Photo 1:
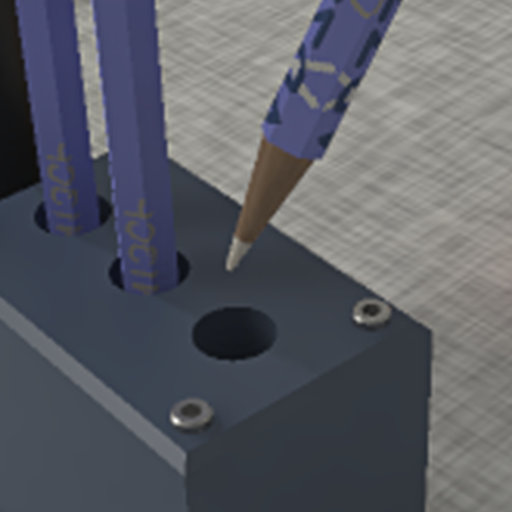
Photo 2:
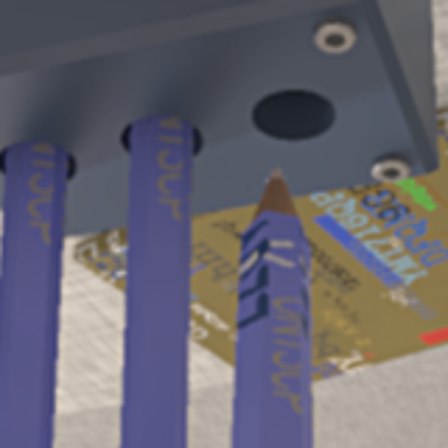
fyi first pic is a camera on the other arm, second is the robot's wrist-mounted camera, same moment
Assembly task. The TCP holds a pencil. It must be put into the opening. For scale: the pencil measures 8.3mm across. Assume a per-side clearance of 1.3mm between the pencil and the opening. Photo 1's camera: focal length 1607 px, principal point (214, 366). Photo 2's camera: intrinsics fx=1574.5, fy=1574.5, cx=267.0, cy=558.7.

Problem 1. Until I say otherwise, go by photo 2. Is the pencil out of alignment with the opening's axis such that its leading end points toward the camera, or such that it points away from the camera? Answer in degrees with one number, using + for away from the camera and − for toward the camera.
29.3
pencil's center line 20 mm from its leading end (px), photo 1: (298, 127)
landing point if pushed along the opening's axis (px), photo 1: (231, 322)
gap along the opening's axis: 8.3 mm
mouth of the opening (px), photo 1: (234, 333)
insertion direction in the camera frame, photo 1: [0.05, 0.77, 0.64]
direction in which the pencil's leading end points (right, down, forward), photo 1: [-0.41, 0.80, 0.43]
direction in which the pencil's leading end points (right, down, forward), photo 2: [0.01, -0.65, 0.76]
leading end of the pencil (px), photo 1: (228, 269)
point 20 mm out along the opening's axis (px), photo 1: (226, 200)
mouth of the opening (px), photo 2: (293, 115)
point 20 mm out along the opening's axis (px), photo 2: (294, 253)
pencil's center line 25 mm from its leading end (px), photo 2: (275, 272)
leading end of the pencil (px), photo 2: (276, 169)
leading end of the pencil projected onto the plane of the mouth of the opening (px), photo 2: (276, 113)

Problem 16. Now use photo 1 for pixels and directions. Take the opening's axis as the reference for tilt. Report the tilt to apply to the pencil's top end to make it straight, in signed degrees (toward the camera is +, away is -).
+11.2°

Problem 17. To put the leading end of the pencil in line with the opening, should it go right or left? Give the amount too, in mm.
right, 0.2 mm

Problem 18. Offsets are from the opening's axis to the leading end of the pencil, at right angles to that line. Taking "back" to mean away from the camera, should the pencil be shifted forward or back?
forward

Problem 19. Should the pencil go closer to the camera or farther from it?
Closer
